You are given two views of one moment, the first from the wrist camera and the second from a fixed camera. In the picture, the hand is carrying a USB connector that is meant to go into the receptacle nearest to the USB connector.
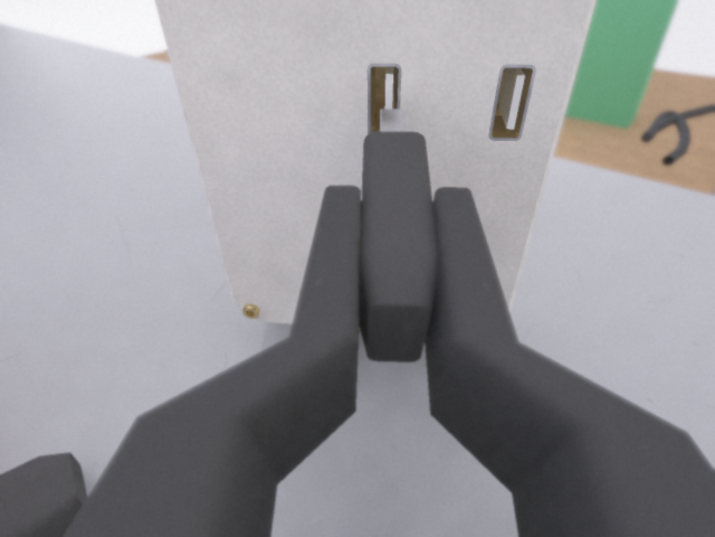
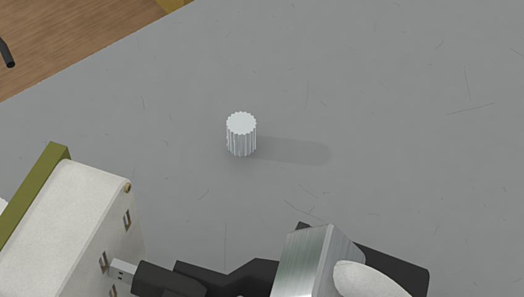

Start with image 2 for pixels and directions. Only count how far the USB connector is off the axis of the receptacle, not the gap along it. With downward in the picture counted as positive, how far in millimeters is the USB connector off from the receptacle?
+1 mm
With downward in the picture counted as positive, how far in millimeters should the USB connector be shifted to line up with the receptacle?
-1 mm
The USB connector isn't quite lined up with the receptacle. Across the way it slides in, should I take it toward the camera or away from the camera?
toward
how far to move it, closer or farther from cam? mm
closer, 6 mm
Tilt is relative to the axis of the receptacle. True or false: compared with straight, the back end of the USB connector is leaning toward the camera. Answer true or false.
false
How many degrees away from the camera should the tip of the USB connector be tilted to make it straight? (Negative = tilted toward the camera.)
13°
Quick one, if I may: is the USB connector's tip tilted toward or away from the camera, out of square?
Toward
